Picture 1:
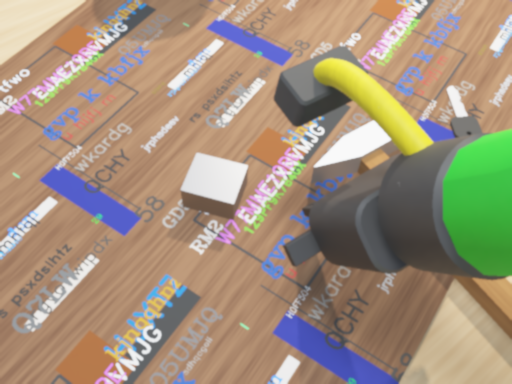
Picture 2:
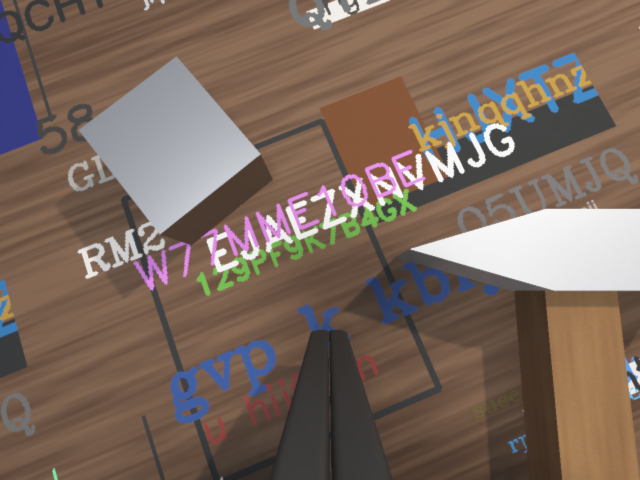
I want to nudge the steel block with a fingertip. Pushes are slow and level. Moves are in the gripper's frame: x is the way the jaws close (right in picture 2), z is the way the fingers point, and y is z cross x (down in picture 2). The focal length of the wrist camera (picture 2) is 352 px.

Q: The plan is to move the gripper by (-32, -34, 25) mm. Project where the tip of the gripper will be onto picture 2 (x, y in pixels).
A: (214, 187)

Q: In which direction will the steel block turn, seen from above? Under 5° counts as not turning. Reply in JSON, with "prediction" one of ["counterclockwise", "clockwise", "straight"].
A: {"prediction": "straight"}

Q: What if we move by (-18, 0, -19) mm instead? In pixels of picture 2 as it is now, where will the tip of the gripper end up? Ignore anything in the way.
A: (247, 396)
